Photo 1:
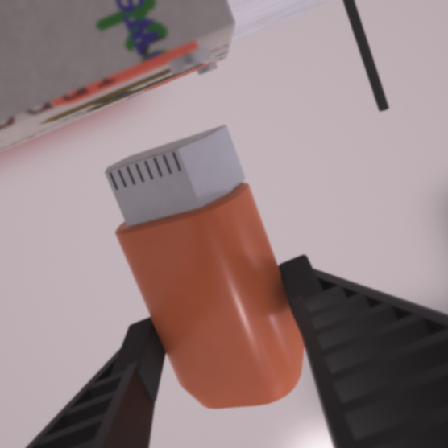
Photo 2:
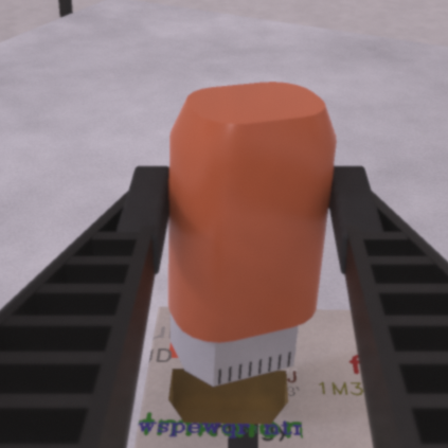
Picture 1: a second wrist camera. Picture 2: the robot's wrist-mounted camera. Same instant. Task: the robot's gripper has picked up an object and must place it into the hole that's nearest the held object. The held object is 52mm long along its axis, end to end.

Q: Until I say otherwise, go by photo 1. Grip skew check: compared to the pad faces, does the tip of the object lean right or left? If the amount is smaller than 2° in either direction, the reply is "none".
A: Right
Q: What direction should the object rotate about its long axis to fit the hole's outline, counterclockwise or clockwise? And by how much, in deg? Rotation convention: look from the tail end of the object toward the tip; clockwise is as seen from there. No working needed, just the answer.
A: Clockwise, 23°
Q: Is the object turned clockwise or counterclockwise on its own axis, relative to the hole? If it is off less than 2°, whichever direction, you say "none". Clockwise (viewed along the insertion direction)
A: Counterclockwise
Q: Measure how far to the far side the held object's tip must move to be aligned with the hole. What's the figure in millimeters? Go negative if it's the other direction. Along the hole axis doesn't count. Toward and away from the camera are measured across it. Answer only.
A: 0.1
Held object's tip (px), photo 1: (158, 149)
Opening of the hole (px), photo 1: (143, 88)
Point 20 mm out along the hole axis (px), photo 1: (186, 187)
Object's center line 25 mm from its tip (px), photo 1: (204, 267)
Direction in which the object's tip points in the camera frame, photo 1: [-0.34, -0.91, -0.25]
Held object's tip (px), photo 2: (239, 352)
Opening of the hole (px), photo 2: (228, 395)
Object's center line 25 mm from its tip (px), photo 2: (246, 243)
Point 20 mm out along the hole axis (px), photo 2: (229, 315)
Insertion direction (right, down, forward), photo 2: [-0.02, 0.89, 0.45]
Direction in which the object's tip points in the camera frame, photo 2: [-0.06, 0.89, 0.45]
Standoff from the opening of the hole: 11.4 mm
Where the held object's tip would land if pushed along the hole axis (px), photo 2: (238, 396)
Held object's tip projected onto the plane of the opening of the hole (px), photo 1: (133, 92)
